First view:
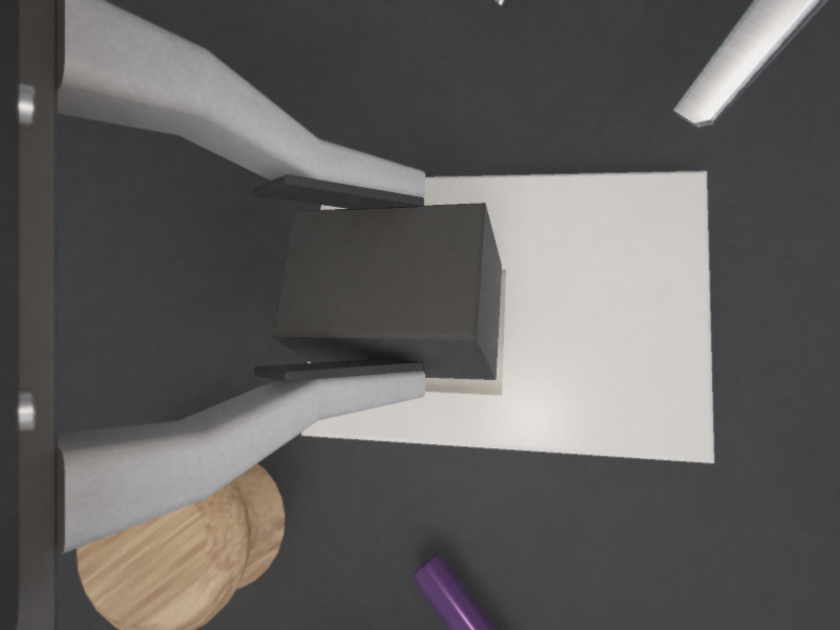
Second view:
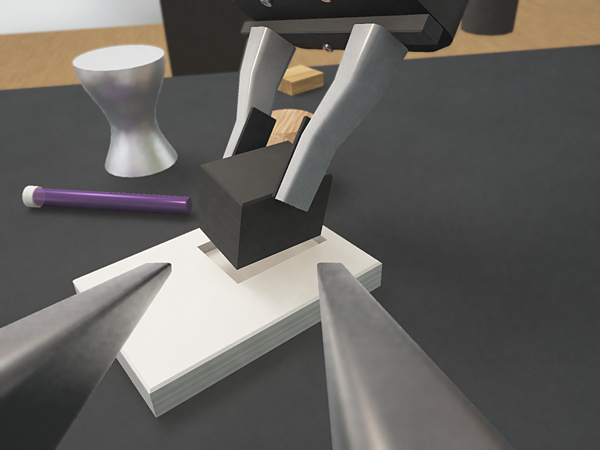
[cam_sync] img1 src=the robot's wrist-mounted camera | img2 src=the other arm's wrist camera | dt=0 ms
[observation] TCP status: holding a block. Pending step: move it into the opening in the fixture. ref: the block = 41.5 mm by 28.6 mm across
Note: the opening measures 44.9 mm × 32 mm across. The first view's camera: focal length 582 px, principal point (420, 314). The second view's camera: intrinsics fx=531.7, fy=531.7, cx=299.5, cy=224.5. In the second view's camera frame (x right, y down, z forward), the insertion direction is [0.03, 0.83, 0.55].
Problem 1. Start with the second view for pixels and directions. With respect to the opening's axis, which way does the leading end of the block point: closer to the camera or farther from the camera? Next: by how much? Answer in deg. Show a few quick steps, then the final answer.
If it were straight, the block would be seen about 56° from end-on
It's seen about 50° from end-on
Its back end leans 56 - 50 = 6° closer to the camera, so its leading end points farther from the camera
So: 6 deg farther
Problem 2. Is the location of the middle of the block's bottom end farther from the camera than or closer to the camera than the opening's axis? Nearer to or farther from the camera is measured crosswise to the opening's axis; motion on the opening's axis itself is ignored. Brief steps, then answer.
The second view: leading end at (260, 232), opening at (262, 243)
The first view: leading end at (415, 321), opening at (416, 328)
Let g be the gap along the axis, d the offset away from the second view's camera, and s the offset to the right in the second view
s ≈ -0.4 mm
In the second view it looks 4.4 mm out along the axis: 0.82 g + 0.58 d = 4.4
In the first view it looks -1.3 mm across the axis (down is positive): 1.0 d + 0.06 s = -1.3
Solving: g = 6.3 mm, d = -1.3 mm
So: closer
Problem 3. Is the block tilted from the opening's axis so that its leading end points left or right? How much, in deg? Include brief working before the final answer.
Leading end at (260, 232)
30 mm back along its center line: (267, 172)
If it were straight, that would be at (254, 167)
The difference has a component of 12.0 px right
At about 2.63 px/mm, that's 12.0 / 2.63 = 4.6 mm
Its back end leans asin(4.6 / 30) = 9° that way, so its leading end points left
So: 9 deg left
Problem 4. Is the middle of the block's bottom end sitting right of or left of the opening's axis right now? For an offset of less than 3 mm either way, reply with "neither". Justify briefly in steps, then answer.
Leading end at (260, 232), opening at (262, 243)
Gap along the axis ≈ 6.3 mm
Pushed straight in, it lands at (261, 245)
Its miss has a component of 0.9 px left
Scale that way ≈ 2.38 px/mm
Offset = 0.9 / 2.38 = 0.4 mm
So: neither
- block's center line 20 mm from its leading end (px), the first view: (393, 290)
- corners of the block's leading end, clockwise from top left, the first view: (347, 272), (498, 270), (493, 377), (333, 372)
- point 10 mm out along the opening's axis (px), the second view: (260, 223)
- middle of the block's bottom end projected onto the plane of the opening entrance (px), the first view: (420, 325)
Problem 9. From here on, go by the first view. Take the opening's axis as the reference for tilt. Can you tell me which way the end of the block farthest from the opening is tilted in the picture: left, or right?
Left
